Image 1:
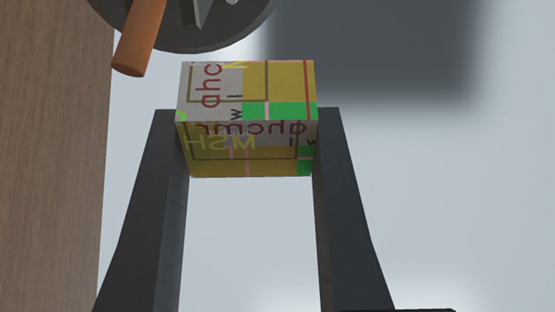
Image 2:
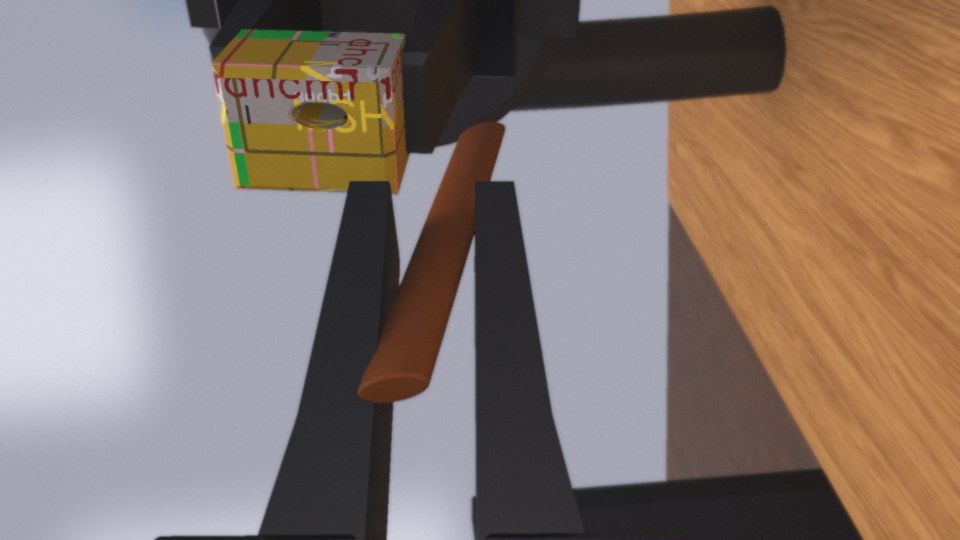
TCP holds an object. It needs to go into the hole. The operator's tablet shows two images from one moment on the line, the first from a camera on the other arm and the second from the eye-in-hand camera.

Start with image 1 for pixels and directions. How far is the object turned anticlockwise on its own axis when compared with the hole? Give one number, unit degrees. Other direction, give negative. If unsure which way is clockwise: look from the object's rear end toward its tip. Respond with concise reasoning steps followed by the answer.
Across its tip, its midline runs from (110,65) to (143,76)
Matched to the hole, that would run from (110,70) to (143,72)
So it's rolled about 24° anticlockwise
=> 24
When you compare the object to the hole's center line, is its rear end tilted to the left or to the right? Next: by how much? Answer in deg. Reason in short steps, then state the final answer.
Tip at (127,71)
20 mm back along its center line: (147,10)
If it were straight, that would be at (139,10)
The difference has a component of 7.9 px to the right
At about 4.31 px/mm, that's 7.9 / 4.31 = 1.8 mm
Its rear end leans asin(1.8 / 20) = 5° that way, so its tip points to the left
=> 5° right
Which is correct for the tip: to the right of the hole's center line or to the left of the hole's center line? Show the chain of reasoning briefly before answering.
Tip at (127,71), hole at (238,79)
Gap along the axis ≈ 3.1 mm
Pushed straight in, it lands at (125,81)
Its miss has a component of 112.5 px to the left
Scale that way ≈ 4.73 px/mm
Offset = 112.5 / 4.73 = 23.8 mm
=> left
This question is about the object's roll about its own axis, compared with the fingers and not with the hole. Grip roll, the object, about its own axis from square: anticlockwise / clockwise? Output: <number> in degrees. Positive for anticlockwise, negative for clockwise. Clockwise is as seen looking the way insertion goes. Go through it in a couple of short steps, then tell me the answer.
Across its tip, its midline runs from (110,65) to (143,76)
Square in the fingers, that would run from (110,70) to (143,72)
So it's rolled about 24° anticlockwise
=> 24
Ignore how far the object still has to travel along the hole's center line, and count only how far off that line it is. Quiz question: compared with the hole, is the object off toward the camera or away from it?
Away from it
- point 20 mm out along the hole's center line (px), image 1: (240,16)
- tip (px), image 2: (482,133)
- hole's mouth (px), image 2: (319,117)
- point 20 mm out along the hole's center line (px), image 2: (284,182)
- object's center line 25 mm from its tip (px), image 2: (450,224)
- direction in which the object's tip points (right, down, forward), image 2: [0.15, -0.57, 0.81]
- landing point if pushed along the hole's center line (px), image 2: (483,124)
